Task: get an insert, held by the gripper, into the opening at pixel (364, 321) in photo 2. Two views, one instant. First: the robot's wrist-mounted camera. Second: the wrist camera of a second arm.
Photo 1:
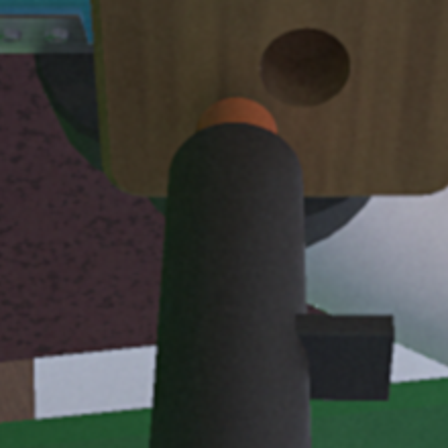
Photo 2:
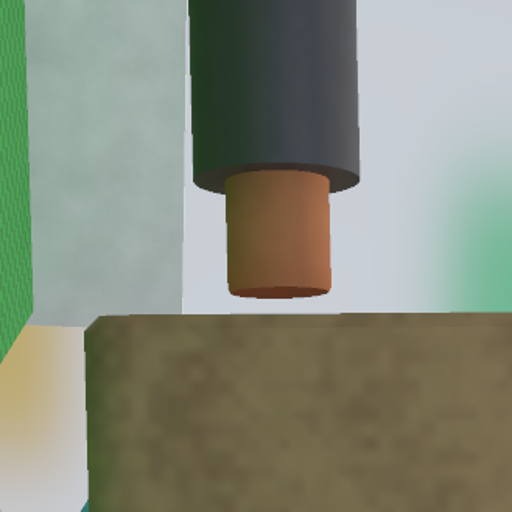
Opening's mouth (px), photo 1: (304, 68)
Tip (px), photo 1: (236, 131)
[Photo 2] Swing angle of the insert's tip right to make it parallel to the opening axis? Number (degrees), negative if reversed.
-1
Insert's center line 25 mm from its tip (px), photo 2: (273, 31)
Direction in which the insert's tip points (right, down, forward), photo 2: [0.02, 1.00, 0.02]
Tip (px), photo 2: (279, 292)
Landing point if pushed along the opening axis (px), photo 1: (236, 119)
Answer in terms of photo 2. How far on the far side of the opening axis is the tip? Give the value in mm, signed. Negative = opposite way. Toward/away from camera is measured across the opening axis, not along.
-7.2
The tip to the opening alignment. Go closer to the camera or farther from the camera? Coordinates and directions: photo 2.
Farther
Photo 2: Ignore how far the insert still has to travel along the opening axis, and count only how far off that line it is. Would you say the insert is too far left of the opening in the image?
Yes
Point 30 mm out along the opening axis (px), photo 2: (361, 21)
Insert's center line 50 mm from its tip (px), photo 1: (230, 400)
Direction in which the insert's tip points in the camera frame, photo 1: [0.02, -0.72, 0.70]
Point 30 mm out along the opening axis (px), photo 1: (313, 226)
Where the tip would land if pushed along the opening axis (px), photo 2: (280, 319)
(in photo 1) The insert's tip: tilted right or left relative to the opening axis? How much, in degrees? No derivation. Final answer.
Right, 1°
